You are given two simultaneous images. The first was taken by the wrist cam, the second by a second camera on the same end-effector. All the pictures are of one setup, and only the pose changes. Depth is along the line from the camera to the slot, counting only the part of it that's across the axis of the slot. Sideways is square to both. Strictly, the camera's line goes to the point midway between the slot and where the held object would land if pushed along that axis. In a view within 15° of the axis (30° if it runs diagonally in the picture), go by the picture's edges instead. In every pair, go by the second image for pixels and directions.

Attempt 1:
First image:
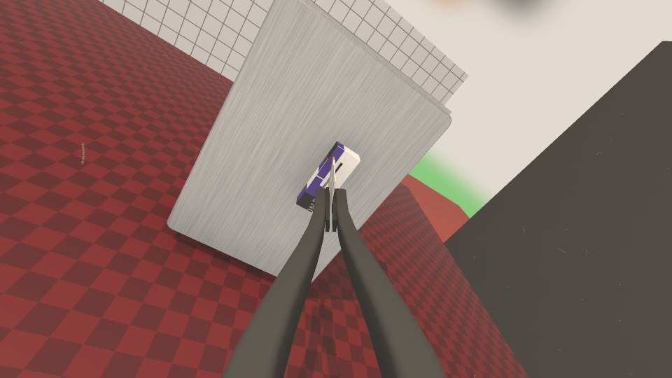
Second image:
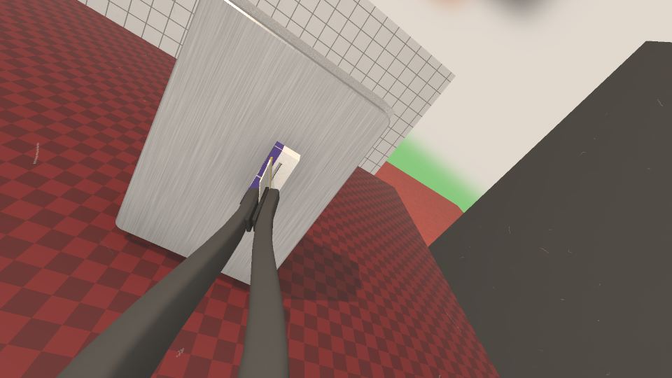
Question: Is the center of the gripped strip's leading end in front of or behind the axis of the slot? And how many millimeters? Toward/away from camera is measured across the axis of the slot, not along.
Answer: in front, 2.3 mm
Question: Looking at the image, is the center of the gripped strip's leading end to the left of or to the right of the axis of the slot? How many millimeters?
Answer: right, 0.5 mm
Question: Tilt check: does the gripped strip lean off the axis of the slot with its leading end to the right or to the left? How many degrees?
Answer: 0°
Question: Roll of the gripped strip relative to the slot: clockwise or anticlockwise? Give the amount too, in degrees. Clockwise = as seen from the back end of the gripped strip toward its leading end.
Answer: anticlockwise, 25°
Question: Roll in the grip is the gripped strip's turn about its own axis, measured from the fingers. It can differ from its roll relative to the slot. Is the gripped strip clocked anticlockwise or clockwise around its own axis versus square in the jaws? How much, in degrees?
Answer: clockwise, 7°
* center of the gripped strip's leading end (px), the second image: (270, 180)
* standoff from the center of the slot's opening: 0.2 mm

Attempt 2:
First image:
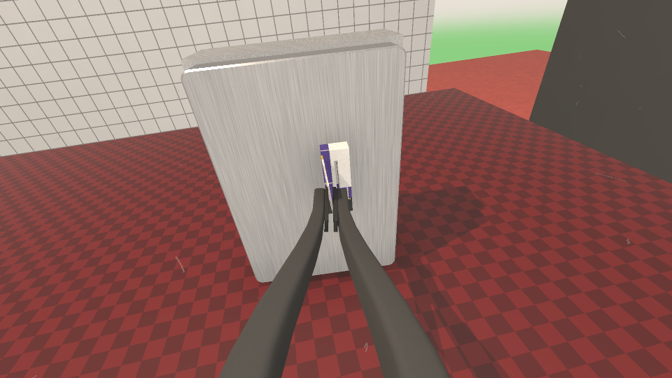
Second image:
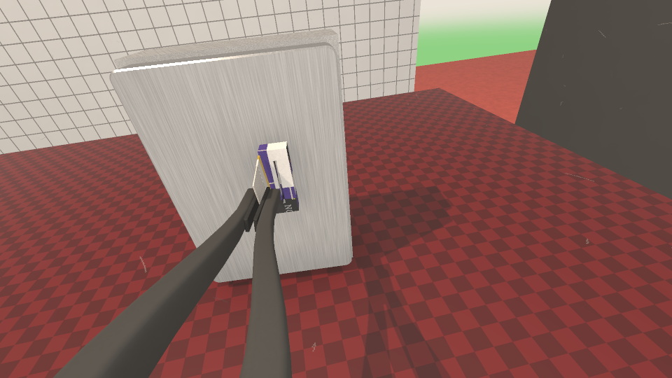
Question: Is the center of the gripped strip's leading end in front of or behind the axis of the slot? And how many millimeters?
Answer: in front, 2.8 mm
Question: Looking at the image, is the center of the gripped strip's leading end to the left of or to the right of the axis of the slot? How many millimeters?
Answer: left, 6.9 mm
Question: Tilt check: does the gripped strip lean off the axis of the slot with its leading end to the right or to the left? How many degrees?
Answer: left, 2°
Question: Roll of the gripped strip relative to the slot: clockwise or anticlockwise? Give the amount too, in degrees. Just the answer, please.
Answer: anticlockwise, 4°
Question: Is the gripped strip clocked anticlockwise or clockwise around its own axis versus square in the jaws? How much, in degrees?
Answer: anticlockwise, 11°
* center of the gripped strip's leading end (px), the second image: (266, 177)
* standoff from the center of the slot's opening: 0.9 mm

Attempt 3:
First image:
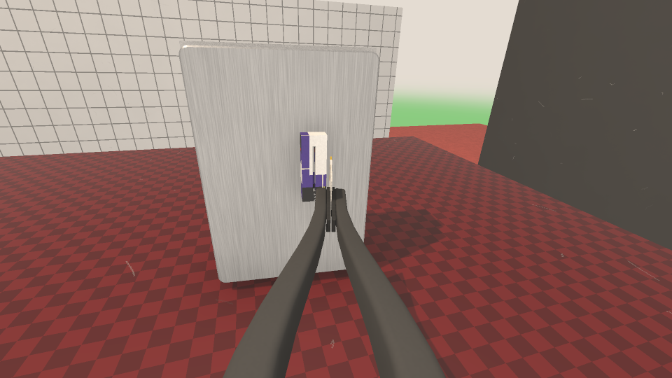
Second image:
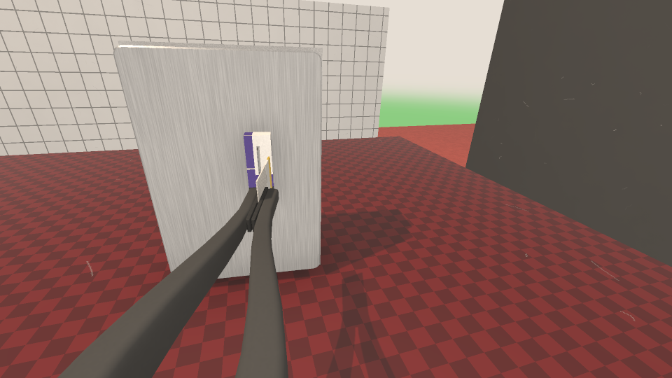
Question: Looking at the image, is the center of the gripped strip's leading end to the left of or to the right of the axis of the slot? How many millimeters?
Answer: right, 5.9 mm
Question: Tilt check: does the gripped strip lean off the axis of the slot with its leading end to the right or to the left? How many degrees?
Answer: right, 9°
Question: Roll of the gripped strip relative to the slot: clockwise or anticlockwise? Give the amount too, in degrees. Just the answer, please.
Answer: 0°
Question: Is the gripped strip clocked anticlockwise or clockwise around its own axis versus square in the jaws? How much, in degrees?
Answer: 0°
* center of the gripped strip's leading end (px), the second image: (270, 180)
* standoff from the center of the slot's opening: 15.2 mm
